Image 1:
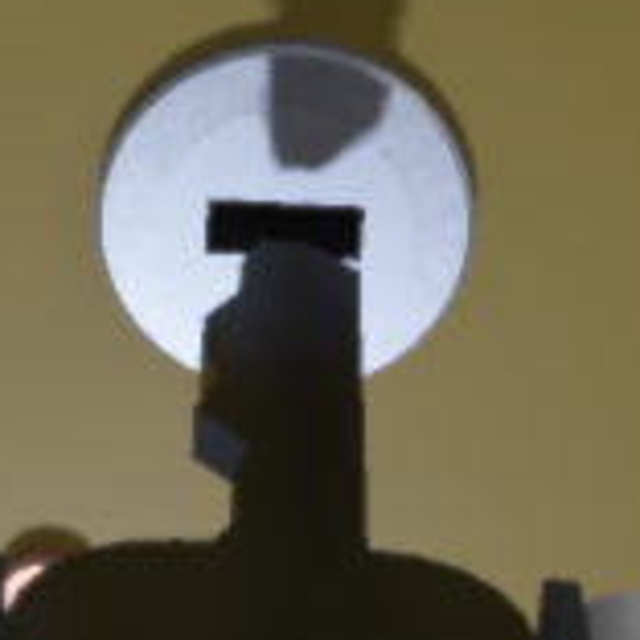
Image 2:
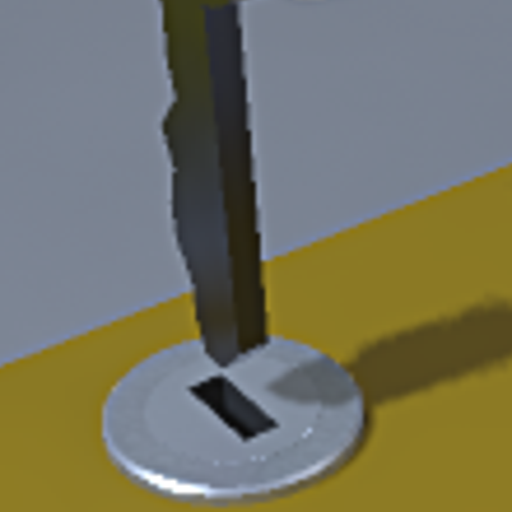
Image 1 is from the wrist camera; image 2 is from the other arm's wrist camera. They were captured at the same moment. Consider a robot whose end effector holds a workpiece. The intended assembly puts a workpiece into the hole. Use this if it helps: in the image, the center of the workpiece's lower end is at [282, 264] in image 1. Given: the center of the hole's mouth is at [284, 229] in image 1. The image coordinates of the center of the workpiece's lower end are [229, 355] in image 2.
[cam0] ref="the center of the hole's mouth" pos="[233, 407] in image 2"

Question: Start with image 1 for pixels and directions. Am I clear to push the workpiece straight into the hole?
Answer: Yes. It's lined up and straight, so slide it straight in.
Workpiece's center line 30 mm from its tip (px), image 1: [272, 562]
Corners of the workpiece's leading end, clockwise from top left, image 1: [261, 240], [306, 243], [303, 288], [258, 286]
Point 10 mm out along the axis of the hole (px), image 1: [281, 310]
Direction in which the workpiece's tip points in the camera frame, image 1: [0.02, -0.54, 0.84]
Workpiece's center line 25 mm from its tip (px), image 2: [197, 61]
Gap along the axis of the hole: 5 mm
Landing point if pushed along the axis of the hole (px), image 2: [234, 405]
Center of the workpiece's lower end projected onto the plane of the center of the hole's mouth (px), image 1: [283, 226]

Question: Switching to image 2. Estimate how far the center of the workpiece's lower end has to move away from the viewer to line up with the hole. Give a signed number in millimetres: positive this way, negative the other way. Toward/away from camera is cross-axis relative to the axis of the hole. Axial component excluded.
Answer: 0

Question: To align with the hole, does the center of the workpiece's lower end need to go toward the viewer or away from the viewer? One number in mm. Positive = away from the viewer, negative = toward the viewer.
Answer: 0
